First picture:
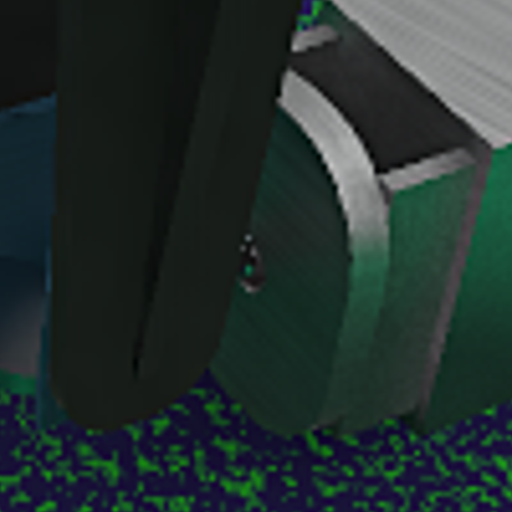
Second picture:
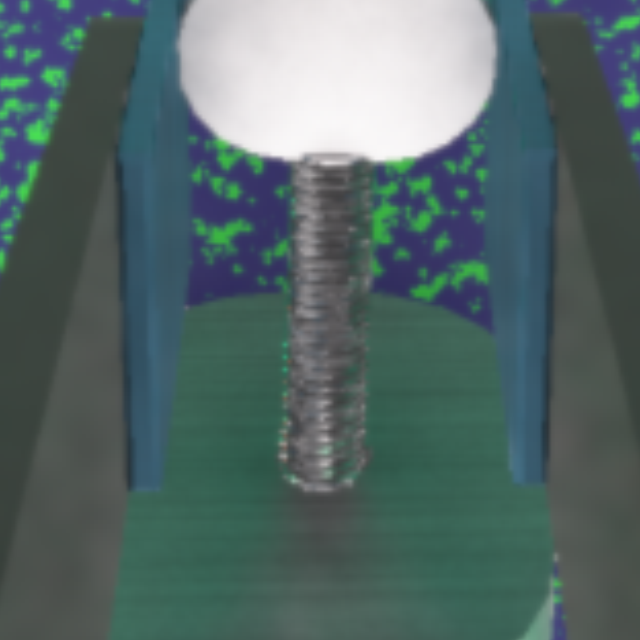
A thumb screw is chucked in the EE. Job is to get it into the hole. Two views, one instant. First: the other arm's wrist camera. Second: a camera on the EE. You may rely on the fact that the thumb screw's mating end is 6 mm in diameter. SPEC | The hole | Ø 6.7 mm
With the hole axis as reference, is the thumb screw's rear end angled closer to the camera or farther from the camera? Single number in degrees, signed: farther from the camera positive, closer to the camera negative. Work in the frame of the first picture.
1

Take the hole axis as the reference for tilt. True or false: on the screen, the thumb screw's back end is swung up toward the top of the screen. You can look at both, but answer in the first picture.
True
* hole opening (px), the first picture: (248, 265)
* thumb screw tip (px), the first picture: (246, 251)
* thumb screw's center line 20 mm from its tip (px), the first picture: (107, 295)
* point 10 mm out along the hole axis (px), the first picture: (182, 289)
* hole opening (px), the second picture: (323, 453)
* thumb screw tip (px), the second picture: (322, 467)
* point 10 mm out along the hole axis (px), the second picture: (323, 332)
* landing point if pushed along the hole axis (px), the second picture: (322, 477)
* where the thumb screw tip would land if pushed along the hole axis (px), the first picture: (251, 249)

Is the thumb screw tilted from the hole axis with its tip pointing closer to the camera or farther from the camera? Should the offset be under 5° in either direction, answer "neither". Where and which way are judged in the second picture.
neither

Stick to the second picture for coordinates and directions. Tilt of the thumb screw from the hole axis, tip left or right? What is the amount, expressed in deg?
2° left
